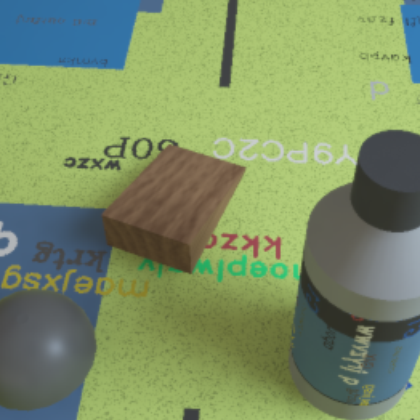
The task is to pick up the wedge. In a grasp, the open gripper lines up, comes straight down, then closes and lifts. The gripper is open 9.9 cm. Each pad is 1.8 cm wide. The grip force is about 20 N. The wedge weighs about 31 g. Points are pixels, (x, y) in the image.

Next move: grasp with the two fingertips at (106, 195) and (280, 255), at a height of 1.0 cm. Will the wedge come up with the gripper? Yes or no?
Yes
